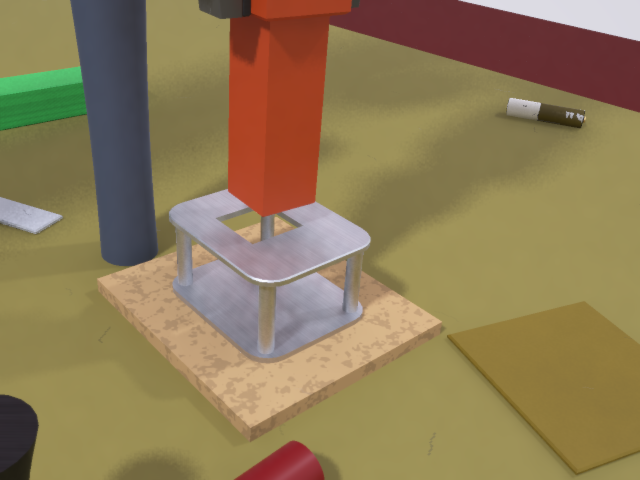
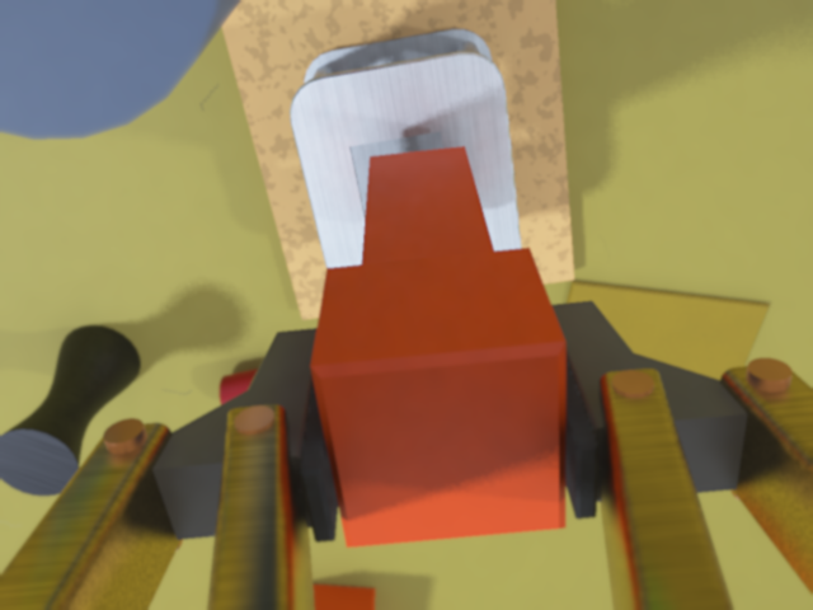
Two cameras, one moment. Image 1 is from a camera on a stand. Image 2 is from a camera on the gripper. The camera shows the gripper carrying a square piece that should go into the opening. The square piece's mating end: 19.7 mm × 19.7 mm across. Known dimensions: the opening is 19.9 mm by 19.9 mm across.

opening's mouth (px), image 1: [259, 221]
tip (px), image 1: [271, 198]
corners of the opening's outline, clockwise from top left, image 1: [215, 218], [265, 201], [303, 225], [252, 244]
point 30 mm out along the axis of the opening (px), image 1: [261, 133]
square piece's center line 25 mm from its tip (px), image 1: [274, 122]
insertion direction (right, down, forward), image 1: [-0.06, 0.86, 0.50]
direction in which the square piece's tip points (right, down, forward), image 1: [-0.07, 0.87, 0.49]
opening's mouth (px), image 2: [402, 182]
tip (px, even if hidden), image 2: [421, 195]
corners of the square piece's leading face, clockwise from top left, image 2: [372, 157], [462, 147], [468, 231], [382, 240]
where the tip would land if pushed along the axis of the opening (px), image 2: [420, 182]
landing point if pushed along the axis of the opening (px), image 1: [270, 219]
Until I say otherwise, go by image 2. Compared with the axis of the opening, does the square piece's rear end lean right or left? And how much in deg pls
1 degree right
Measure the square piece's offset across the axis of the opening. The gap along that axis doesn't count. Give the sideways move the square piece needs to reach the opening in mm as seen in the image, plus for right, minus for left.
-4.0 mm
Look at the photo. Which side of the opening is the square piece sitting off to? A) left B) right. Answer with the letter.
B
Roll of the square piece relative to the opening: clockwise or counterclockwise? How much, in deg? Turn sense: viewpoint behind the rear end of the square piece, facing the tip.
4 degrees clockwise
